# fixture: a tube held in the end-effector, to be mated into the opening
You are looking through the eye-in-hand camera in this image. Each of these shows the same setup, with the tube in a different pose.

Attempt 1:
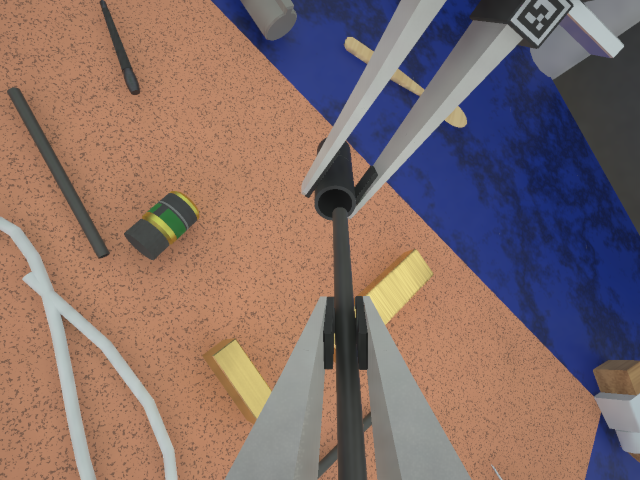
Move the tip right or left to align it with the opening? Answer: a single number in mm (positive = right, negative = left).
-2.0
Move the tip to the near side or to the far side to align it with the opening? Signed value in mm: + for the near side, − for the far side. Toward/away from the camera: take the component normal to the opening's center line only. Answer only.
-1.4
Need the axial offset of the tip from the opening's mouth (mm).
10.1 mm

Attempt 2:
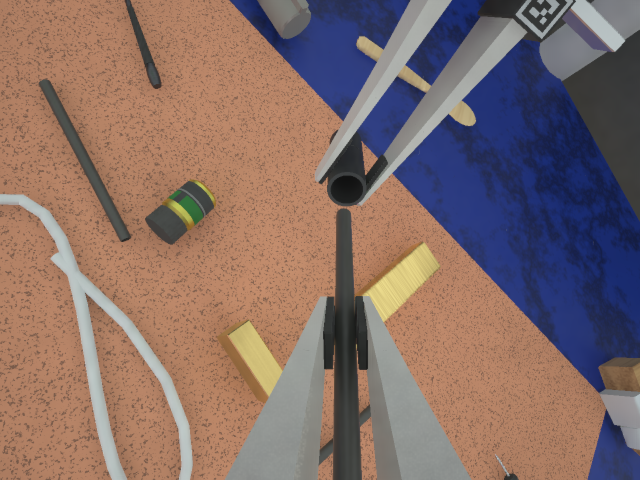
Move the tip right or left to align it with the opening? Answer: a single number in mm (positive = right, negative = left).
1.7
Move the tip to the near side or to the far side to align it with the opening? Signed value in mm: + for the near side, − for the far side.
-0.6
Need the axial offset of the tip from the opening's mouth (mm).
22.5 mm

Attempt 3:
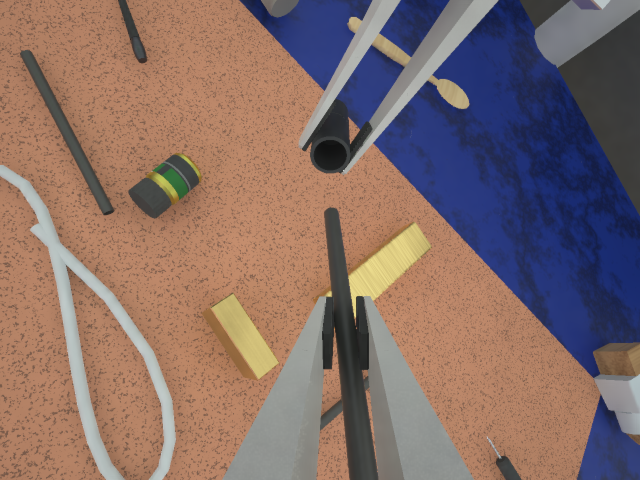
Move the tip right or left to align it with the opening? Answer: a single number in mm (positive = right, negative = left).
-1.5
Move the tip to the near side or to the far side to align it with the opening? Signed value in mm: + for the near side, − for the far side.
13.8
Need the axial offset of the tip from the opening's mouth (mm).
28.8 mm

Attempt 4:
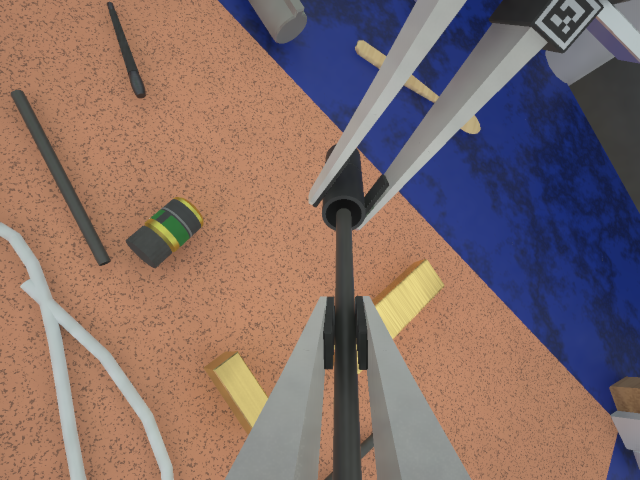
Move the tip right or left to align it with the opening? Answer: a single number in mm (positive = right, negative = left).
0.0
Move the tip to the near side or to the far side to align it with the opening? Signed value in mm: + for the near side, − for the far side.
0.0
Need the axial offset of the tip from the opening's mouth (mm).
0.2 mm

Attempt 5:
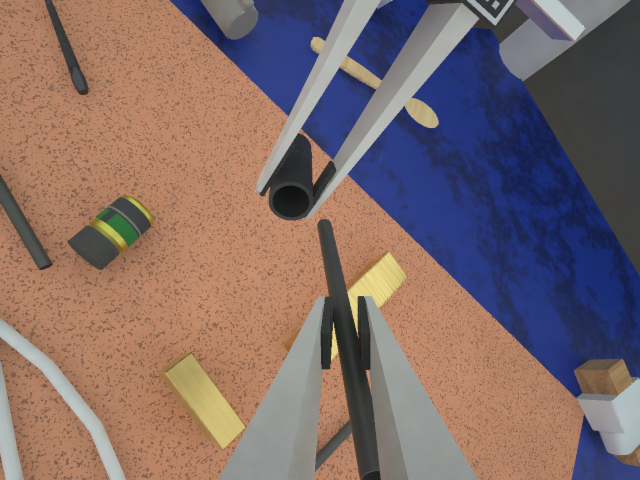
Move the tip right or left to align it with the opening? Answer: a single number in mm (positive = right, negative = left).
-14.4
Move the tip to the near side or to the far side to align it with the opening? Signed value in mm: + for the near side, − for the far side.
12.0
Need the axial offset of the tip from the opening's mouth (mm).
0.5 mm

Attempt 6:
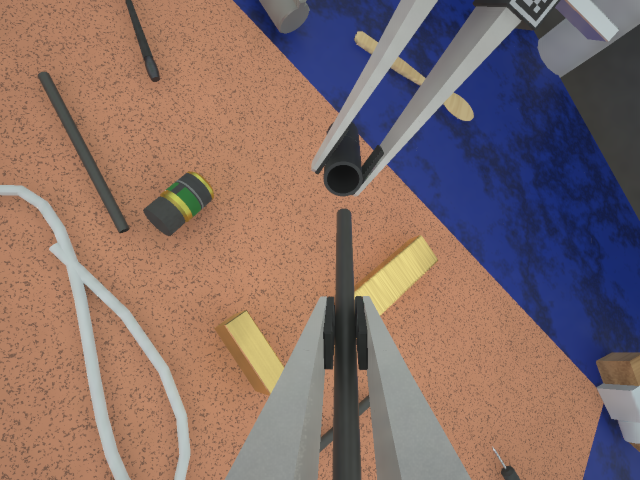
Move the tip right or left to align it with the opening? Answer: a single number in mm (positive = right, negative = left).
-0.2
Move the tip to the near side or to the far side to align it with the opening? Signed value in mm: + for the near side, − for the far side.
2.8
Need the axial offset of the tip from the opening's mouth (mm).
26.6 mm

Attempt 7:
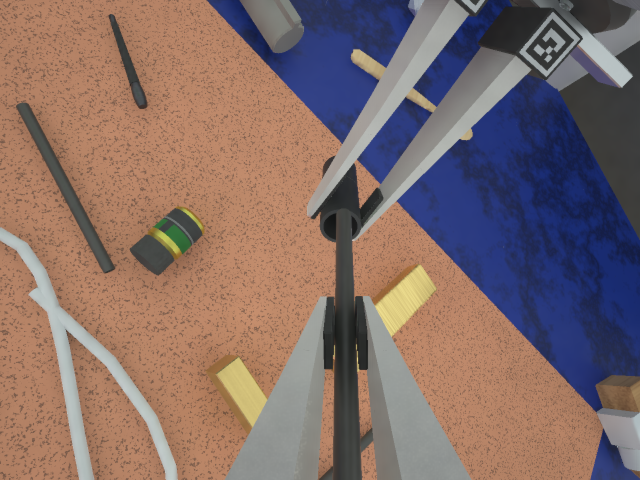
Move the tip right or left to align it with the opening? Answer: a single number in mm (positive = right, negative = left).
-1.6
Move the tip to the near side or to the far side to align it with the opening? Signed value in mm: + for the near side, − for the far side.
-9.4
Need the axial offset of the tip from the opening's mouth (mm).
4.0 mm

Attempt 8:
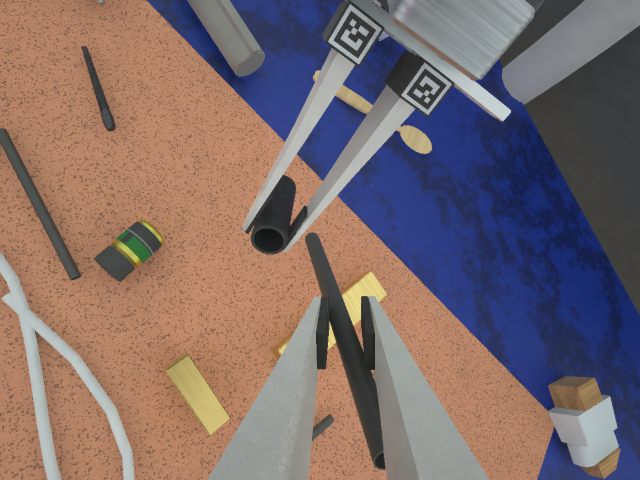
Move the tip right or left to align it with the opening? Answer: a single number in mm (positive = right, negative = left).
-20.5
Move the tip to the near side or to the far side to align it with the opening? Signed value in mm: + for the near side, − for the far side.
-22.1
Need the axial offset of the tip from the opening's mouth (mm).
21.3 mm
